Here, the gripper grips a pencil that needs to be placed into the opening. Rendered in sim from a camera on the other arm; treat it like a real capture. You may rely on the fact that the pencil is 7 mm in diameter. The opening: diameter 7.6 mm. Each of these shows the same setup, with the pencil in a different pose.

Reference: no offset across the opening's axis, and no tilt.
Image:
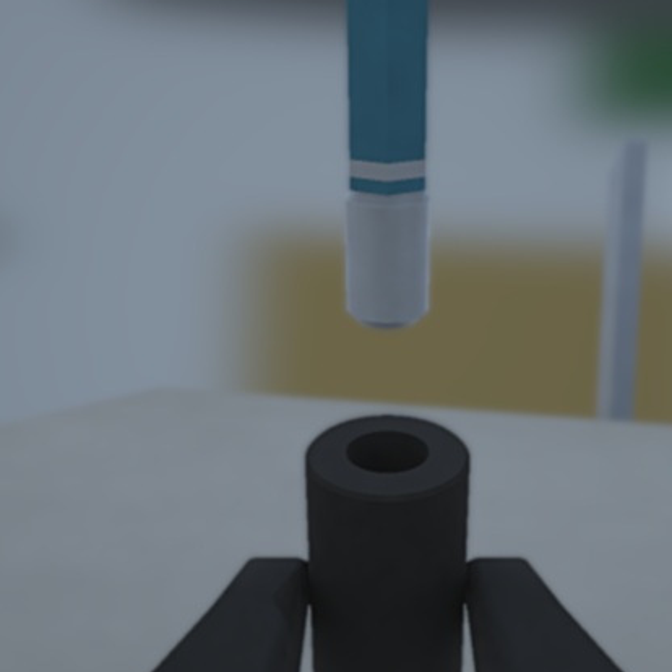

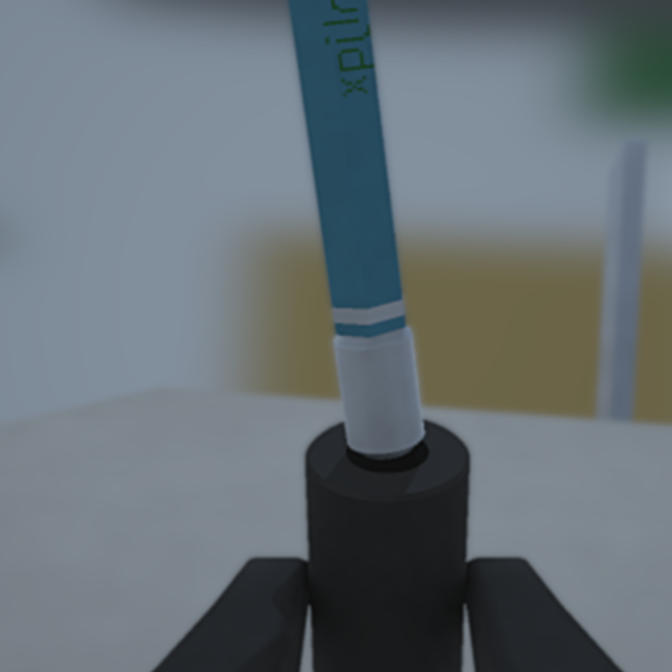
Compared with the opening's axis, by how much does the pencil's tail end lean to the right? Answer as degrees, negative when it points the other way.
-7
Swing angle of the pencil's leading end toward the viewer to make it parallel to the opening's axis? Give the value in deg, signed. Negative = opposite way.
-5
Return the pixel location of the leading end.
(387, 446)
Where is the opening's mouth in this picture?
(387, 451)
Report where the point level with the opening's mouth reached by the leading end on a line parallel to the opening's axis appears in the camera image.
(387, 451)

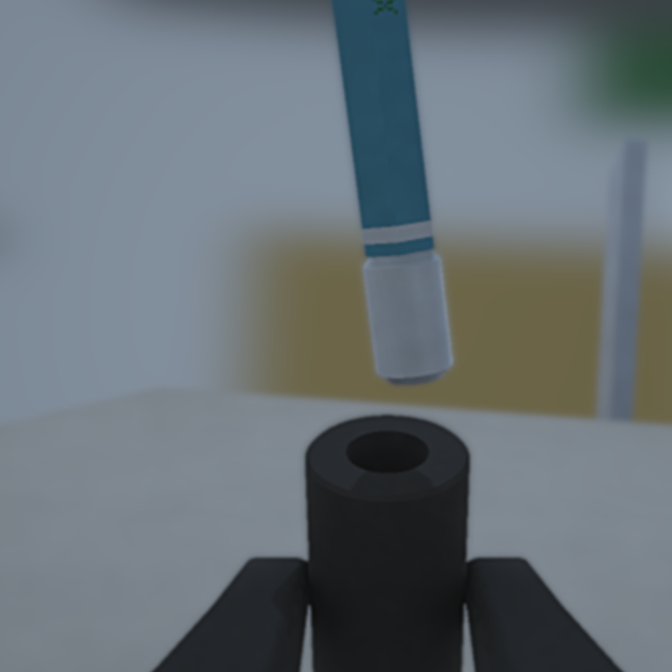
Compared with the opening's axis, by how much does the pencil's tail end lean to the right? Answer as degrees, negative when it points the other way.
-7
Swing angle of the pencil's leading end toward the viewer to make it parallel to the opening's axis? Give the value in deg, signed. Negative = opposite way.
-11
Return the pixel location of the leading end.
(415, 377)
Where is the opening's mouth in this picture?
(387, 451)
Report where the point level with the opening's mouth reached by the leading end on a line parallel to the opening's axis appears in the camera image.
(415, 441)

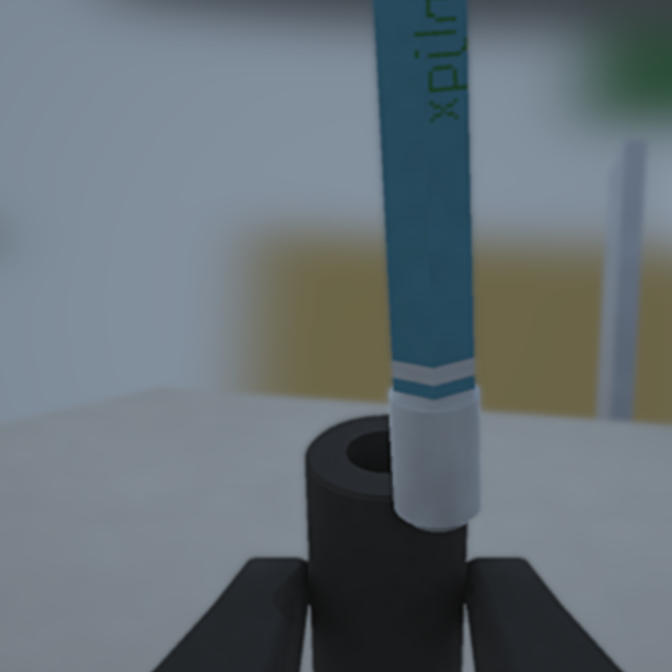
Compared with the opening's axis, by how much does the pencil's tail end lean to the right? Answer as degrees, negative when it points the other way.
-3
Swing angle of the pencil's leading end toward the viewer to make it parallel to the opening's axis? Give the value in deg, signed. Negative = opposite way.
-2
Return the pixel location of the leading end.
(438, 513)
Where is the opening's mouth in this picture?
(387, 451)
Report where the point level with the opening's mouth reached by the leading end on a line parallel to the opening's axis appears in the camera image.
(438, 517)

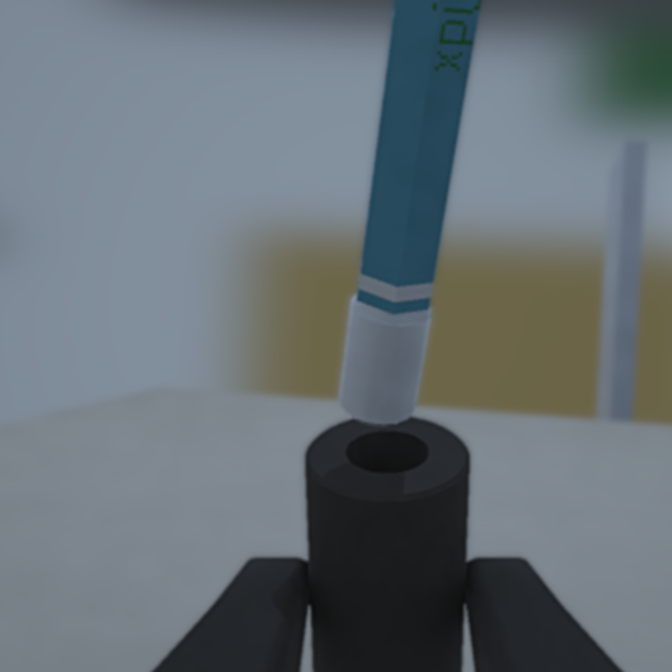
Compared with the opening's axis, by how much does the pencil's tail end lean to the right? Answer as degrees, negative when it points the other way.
+7
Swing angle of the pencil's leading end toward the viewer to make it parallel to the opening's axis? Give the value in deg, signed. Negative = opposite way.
+5
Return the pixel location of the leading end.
(375, 411)
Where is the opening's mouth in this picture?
(387, 451)
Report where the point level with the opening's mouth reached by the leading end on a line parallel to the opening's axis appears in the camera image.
(376, 447)

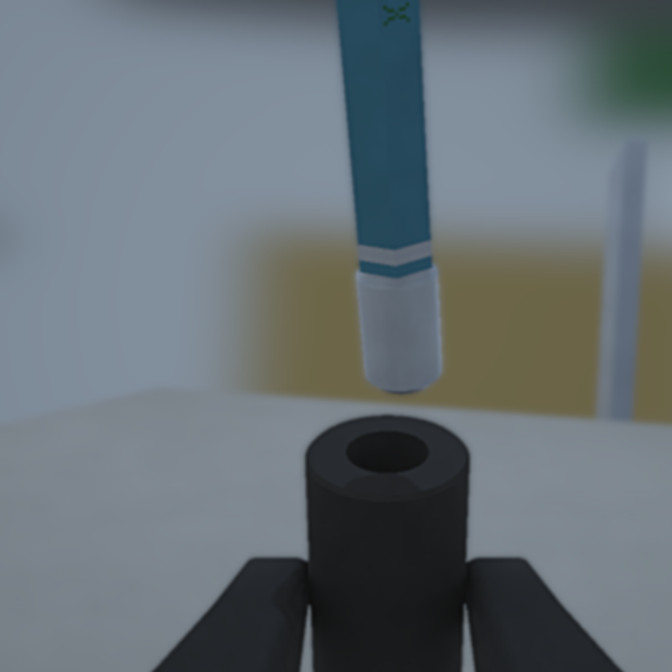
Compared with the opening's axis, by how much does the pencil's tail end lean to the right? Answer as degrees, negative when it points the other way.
-4
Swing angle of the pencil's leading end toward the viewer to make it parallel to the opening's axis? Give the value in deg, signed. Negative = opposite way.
+5
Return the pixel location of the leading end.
(404, 380)
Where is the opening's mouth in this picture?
(387, 451)
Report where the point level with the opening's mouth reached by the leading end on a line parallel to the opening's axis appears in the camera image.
(403, 443)

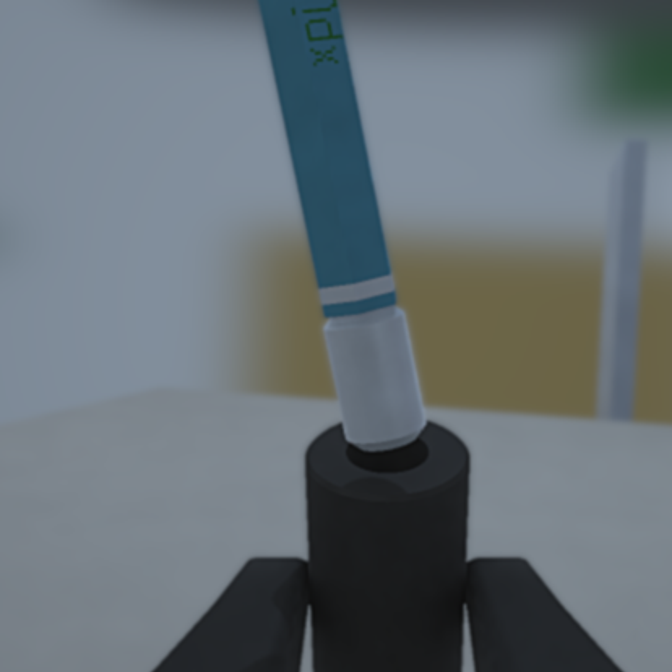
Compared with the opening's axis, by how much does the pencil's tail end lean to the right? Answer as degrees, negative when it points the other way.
-11
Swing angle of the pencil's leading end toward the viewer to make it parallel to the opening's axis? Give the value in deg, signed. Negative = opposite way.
-13
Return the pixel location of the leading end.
(388, 440)
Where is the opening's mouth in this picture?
(387, 451)
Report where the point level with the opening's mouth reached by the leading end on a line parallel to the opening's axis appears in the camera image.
(388, 475)

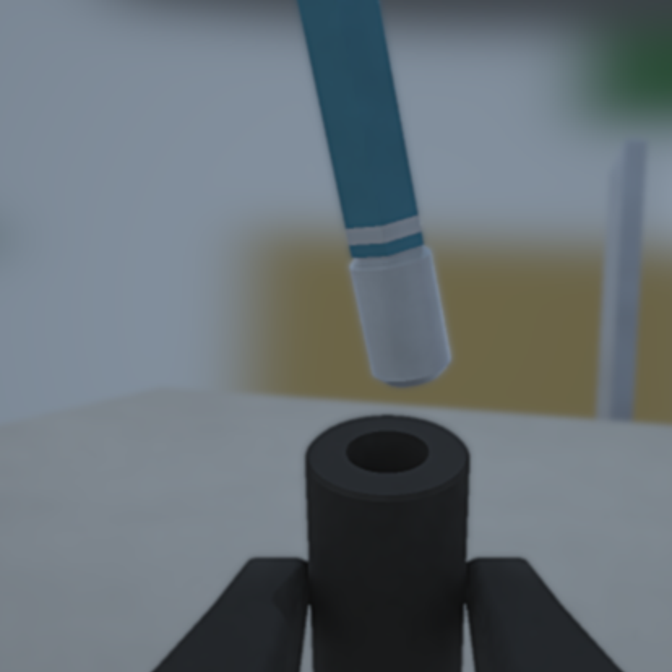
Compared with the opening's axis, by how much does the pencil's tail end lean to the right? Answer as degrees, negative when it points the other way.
-11
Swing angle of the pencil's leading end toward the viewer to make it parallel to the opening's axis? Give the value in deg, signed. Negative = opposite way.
-4
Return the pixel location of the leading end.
(413, 375)
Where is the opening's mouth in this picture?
(387, 451)
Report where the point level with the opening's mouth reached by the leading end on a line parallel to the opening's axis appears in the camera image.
(412, 458)
